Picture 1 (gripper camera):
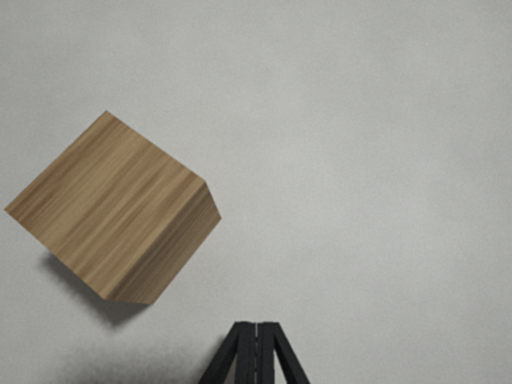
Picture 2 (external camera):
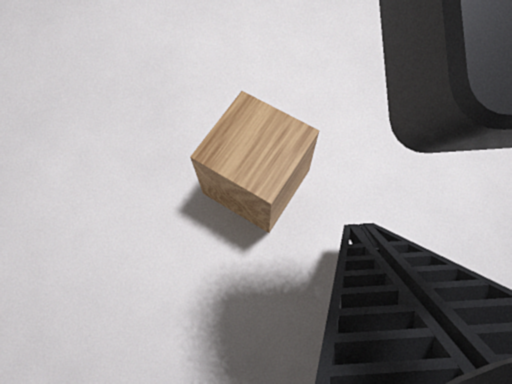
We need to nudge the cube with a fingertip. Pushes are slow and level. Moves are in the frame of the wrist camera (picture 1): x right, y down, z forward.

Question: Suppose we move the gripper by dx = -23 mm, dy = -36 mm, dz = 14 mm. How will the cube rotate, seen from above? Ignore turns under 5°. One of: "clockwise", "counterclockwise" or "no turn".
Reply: counterclockwise

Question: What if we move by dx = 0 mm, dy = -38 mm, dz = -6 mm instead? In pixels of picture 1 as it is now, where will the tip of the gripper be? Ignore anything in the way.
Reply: (256, 196)

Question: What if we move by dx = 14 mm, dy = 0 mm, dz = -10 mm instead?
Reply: (311, 343)

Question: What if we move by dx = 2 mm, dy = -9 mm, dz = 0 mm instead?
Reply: (262, 297)

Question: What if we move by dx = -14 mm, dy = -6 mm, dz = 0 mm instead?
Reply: (207, 307)
